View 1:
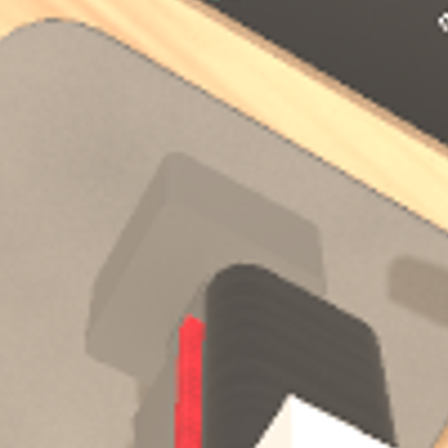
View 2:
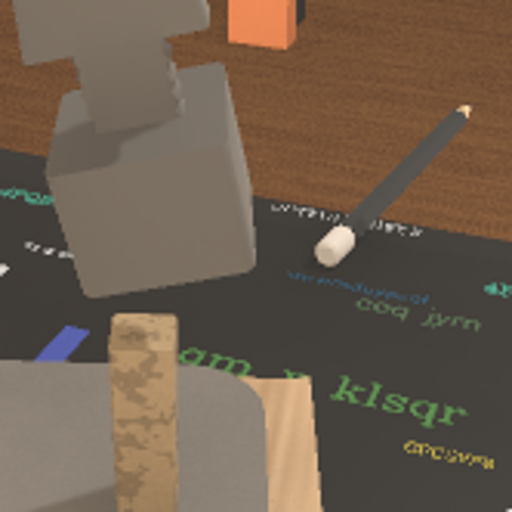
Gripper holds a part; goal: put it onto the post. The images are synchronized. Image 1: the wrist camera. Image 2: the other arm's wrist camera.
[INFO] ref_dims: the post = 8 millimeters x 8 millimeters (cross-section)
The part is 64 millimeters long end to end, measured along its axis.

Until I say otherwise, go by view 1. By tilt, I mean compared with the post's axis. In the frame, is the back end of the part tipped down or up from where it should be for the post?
down

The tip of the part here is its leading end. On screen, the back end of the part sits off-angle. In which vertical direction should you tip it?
Up

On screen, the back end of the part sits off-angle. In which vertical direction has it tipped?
Down

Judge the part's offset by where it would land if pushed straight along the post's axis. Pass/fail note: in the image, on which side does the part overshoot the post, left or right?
Right

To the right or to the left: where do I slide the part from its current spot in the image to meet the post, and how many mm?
To the left, 3.2 mm

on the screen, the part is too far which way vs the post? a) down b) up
b

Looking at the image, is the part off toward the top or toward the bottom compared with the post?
It's off toward the top of the image.

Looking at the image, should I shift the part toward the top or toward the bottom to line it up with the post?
Shift it toward the bottom of the image.
